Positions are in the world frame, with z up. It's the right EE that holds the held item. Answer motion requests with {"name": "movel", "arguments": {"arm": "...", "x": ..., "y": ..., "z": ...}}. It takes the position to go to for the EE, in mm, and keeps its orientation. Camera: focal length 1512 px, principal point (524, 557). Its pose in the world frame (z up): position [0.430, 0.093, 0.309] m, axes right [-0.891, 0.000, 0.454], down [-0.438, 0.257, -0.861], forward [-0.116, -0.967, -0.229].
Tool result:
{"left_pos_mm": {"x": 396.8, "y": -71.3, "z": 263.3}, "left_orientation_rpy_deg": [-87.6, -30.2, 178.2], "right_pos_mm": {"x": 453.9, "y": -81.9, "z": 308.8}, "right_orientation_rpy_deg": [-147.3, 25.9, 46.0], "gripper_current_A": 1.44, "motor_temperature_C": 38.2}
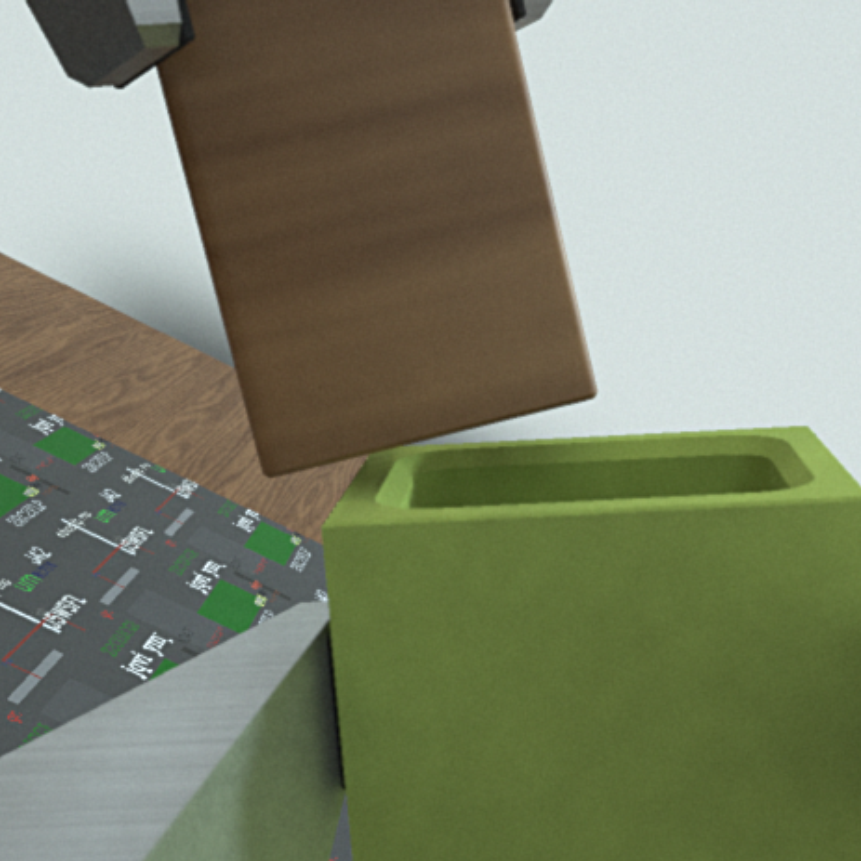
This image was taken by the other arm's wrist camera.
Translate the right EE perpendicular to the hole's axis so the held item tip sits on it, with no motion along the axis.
{"name": "movel", "arguments": {"arm": "right", "x": 438.0, "y": -78.8, "z": 318.1}}
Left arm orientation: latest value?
[-87.6, -30.2, 178.2]
